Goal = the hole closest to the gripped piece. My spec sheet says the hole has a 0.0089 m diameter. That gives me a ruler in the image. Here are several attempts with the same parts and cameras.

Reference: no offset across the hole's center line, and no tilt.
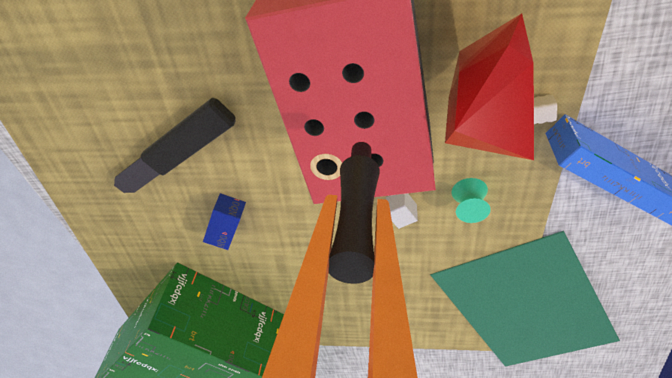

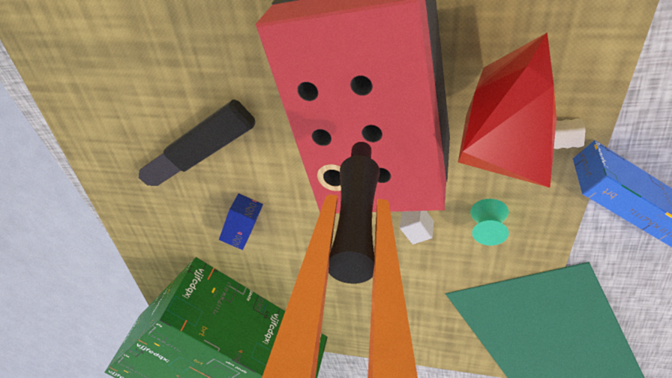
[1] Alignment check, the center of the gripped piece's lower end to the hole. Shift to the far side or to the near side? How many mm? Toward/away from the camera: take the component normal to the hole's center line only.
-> far side, 1.1 mm
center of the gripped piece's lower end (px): (361, 149)
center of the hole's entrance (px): (372, 133)
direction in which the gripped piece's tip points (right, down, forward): [0.08, -0.66, 0.75]

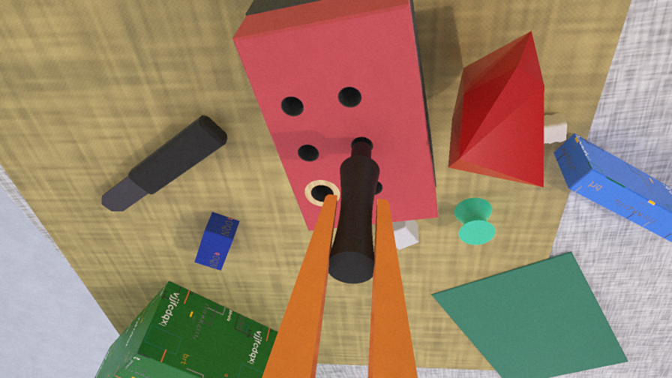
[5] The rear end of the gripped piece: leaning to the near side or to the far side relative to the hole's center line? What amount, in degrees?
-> 0°
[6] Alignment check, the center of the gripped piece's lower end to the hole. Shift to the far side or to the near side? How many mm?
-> 0.0 mm
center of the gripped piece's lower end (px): (361, 149)
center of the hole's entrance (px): (361, 145)
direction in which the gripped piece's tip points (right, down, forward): [0.08, -0.66, 0.75]

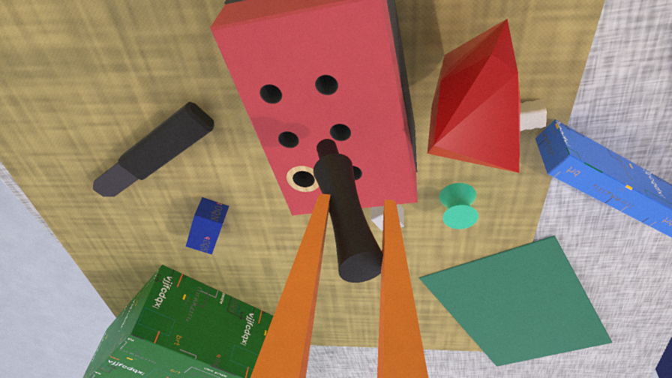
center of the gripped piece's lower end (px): (326, 146)
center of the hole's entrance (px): (340, 132)
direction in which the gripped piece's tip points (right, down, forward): [-0.22, -0.68, 0.70]

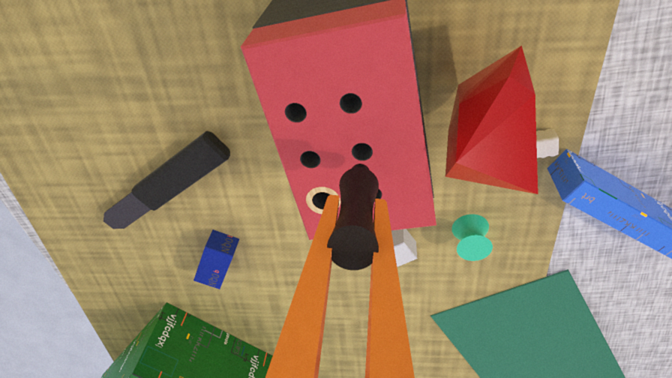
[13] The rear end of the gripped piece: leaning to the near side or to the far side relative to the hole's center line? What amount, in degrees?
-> near side, 13°
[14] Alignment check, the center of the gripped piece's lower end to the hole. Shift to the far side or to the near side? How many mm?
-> near side, 4.9 mm
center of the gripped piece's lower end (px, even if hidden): (360, 172)
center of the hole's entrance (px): (362, 151)
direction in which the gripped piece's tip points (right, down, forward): [0.06, -0.40, 0.91]
